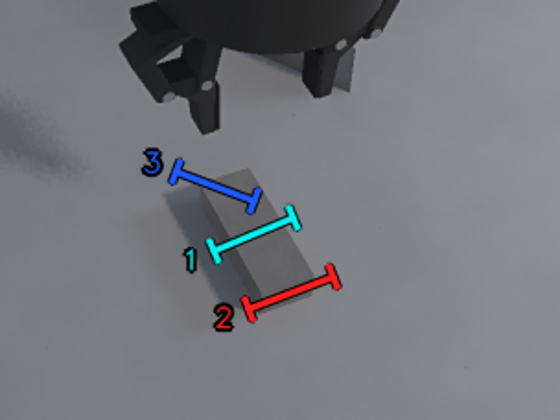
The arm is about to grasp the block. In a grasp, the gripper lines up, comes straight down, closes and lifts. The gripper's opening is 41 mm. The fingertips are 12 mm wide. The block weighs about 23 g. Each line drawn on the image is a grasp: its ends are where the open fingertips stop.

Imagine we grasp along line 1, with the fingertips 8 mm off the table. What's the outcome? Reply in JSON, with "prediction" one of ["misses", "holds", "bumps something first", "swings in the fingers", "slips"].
{"prediction": "holds"}
